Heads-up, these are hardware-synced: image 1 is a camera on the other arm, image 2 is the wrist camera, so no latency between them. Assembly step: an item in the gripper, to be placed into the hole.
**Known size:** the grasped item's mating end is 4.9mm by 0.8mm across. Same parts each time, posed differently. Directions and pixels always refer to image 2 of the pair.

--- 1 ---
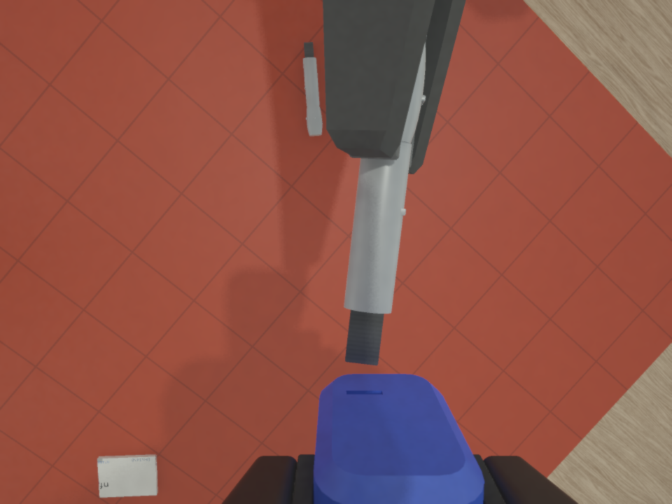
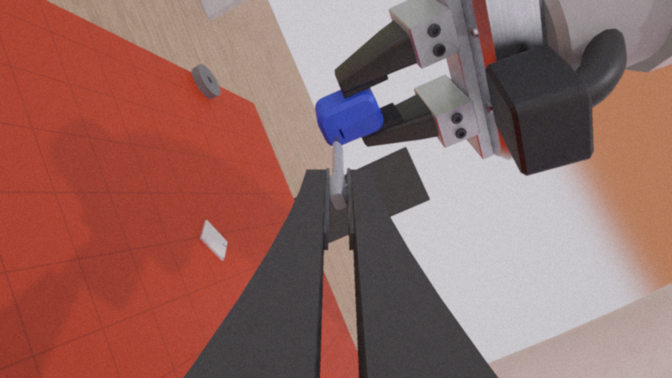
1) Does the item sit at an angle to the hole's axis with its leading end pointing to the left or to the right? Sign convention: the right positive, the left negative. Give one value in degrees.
6
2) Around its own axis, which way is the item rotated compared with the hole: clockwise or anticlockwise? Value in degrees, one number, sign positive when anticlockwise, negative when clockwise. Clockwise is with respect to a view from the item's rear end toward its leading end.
-2
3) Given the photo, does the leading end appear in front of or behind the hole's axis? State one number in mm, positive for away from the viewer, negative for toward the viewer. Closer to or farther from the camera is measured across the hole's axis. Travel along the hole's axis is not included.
0.7
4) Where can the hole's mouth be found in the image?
[341, 133]
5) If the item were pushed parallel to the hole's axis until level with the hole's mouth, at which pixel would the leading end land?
[336, 136]
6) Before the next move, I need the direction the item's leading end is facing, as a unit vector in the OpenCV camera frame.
[0.00, -0.52, 0.85]

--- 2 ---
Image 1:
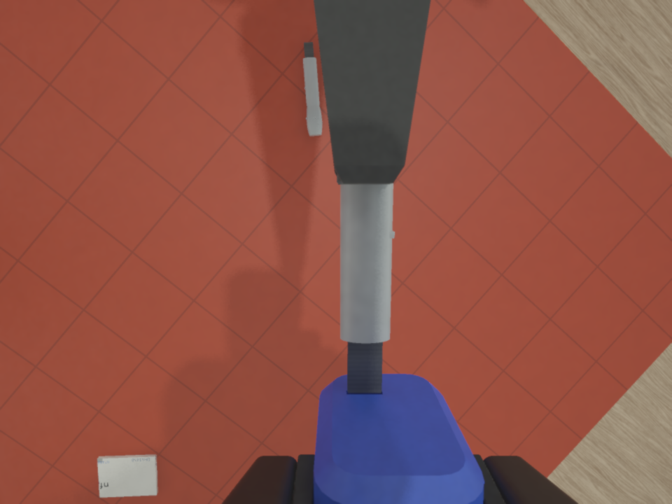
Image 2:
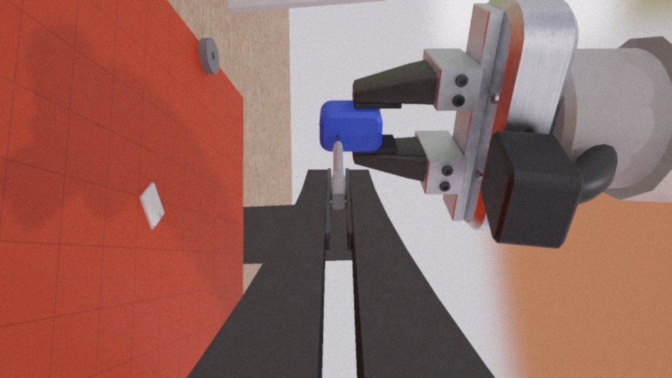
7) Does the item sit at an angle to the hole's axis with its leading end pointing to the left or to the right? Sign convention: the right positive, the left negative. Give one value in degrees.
0
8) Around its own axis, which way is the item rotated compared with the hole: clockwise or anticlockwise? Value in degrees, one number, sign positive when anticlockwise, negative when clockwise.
0
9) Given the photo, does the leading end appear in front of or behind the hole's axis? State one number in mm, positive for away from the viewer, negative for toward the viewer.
0.0
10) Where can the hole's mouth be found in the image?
[337, 140]
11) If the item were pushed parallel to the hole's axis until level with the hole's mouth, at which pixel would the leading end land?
[337, 140]
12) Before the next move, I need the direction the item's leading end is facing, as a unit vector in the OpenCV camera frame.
[0.00, -0.52, 0.85]
